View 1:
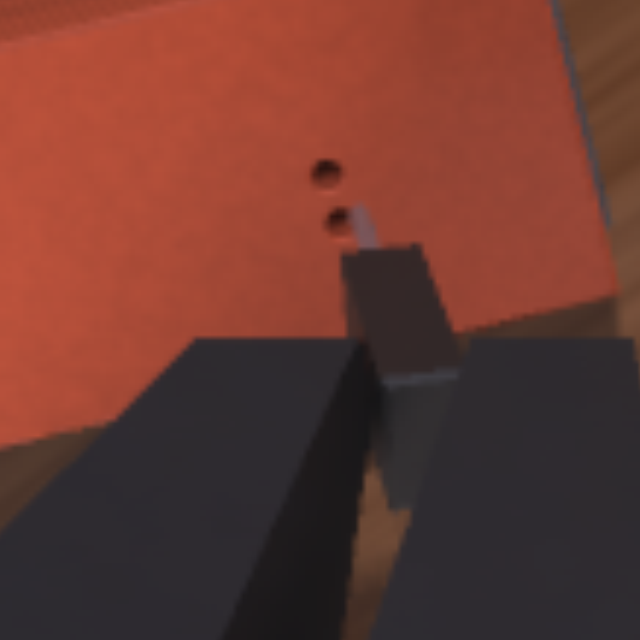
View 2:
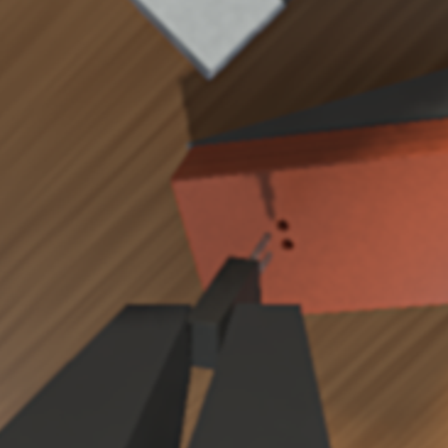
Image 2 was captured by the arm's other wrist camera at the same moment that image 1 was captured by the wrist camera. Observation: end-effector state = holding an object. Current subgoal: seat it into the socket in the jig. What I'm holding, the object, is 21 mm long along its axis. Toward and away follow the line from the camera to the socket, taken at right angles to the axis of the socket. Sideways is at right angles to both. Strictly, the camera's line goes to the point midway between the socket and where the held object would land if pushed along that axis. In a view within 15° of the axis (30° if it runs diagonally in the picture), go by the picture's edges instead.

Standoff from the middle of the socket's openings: 3 mm
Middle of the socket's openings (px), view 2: (284, 235)
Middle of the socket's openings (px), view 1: (334, 201)
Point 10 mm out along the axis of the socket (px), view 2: (264, 279)
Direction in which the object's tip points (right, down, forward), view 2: [0.26, -0.56, 0.78]
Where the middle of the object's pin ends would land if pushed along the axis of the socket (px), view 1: (358, 209)
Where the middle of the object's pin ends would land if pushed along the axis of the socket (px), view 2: (275, 230)
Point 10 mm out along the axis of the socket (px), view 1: (341, 294)
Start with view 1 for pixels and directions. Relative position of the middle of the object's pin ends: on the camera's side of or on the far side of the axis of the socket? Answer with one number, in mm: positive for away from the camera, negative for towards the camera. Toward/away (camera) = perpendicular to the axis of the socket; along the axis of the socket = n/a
1
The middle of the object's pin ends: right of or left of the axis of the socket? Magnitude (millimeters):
Right, 1 mm
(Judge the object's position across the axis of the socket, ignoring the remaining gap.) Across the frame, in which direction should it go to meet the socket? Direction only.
left
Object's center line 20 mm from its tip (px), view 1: (426, 436)
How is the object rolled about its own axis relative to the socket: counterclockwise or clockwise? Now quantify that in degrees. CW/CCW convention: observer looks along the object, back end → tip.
Clockwise, 10.5 degrees
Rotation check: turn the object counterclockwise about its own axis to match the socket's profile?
Yes
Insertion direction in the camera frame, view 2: [0.16, -0.56, 0.81]
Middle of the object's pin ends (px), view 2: (268, 245)
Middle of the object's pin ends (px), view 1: (361, 240)
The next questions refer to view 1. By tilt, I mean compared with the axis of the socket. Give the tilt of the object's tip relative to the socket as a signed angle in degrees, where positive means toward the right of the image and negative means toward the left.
-5.5°
